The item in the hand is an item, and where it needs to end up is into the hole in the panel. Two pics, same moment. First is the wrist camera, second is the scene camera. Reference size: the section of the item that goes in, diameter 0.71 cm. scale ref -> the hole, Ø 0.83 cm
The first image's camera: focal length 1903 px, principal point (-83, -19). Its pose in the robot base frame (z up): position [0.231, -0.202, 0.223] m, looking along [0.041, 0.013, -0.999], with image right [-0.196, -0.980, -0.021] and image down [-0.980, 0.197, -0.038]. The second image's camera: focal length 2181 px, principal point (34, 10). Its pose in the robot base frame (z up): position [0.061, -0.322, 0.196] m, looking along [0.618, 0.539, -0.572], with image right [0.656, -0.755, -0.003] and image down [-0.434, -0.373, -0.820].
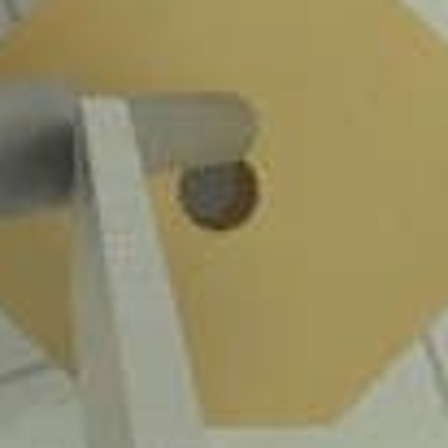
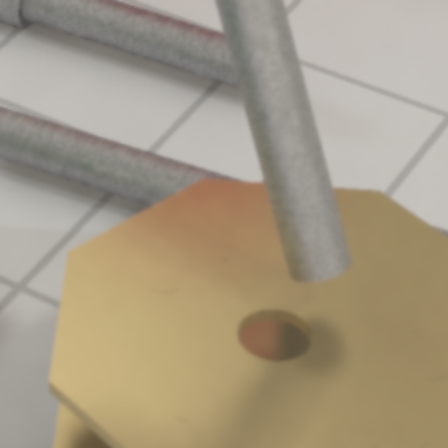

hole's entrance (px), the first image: (218, 191)
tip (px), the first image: (223, 126)
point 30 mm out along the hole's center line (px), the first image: (266, 216)
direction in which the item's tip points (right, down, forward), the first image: [0.46, 0.04, 0.88]
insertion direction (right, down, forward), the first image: [0.02, 0.04, 1.00]
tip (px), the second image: (321, 268)
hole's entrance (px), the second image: (274, 334)
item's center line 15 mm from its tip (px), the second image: (287, 143)
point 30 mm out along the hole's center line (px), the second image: (292, 120)
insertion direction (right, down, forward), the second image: [0.00, 0.82, 0.57]
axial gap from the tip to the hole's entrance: 0.58 cm
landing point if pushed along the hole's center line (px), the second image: (317, 307)
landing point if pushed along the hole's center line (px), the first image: (215, 124)
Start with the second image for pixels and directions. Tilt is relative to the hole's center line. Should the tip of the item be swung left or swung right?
It should be swung left.
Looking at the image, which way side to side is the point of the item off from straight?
Right
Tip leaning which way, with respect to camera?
Toward the camera.
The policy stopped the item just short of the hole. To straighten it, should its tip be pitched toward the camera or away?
Its tip should be pitched away from the camera.
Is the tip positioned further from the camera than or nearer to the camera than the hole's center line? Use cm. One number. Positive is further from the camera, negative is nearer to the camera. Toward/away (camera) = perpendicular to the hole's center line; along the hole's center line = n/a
0.51
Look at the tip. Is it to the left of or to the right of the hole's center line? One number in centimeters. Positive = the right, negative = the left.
0.44
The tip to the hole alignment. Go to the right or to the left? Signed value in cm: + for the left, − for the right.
0.44
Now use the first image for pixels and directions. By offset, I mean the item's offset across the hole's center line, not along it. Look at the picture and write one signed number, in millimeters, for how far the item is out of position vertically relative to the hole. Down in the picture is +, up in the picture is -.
-6.8 mm
